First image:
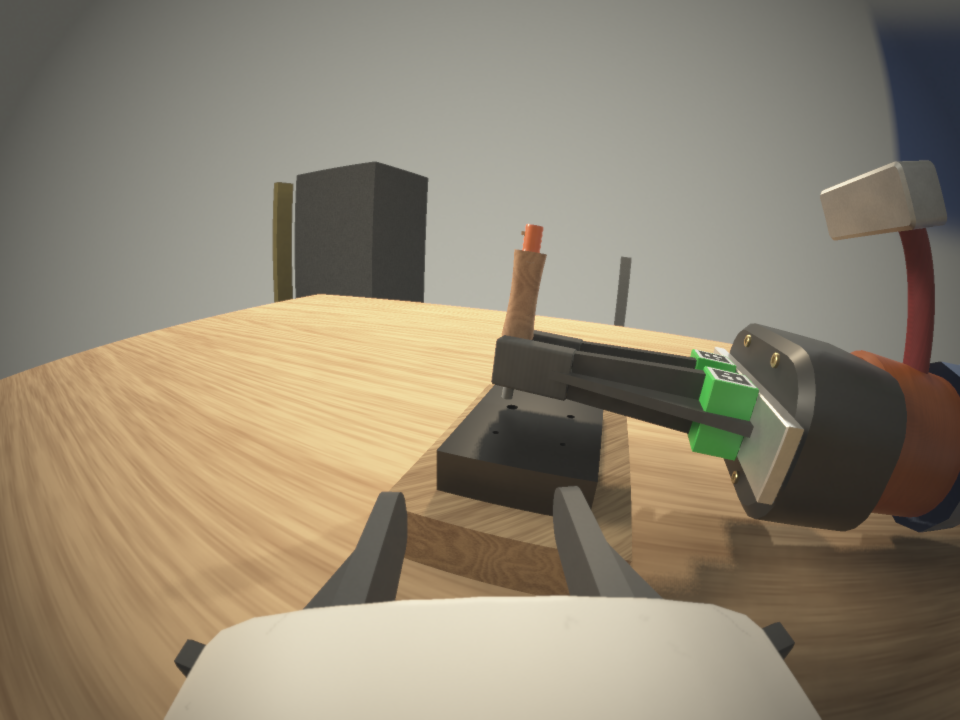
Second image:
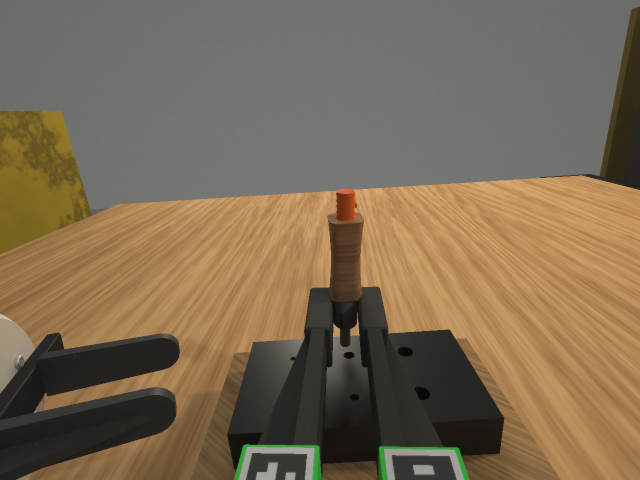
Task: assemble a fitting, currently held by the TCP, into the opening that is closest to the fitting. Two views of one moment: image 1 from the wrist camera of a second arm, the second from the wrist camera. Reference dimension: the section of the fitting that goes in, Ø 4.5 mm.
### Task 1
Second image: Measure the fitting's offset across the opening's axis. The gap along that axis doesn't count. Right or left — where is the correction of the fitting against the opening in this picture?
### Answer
Right
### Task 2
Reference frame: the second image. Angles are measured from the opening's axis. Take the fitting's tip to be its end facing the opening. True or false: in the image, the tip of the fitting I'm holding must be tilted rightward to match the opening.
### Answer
True
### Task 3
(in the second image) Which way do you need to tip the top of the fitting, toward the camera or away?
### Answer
away
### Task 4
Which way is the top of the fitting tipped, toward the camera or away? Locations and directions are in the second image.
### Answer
toward
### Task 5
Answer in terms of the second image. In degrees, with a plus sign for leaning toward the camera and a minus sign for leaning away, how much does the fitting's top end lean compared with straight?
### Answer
+5°
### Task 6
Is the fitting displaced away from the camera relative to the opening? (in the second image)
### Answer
Yes
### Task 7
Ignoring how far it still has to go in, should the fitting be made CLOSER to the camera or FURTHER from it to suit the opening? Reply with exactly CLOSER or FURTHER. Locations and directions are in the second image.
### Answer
CLOSER
